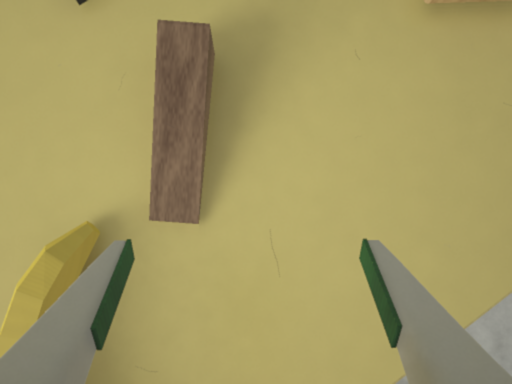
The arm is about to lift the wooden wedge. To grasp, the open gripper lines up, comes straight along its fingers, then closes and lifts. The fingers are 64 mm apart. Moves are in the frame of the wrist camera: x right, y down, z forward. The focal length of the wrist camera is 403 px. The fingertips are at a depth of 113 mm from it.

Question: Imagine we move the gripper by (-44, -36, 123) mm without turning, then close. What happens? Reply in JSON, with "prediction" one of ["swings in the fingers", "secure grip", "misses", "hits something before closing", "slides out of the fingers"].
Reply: {"prediction": "secure grip"}

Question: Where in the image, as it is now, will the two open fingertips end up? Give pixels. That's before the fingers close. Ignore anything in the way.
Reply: (122, 156) and (232, 157)

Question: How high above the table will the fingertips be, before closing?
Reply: 8 mm

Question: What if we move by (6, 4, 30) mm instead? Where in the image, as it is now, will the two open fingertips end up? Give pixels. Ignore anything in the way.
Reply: (176, 248) and (356, 247)

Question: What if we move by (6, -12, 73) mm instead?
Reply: (194, 201) and (332, 200)

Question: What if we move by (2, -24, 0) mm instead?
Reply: (139, 162) and (366, 163)
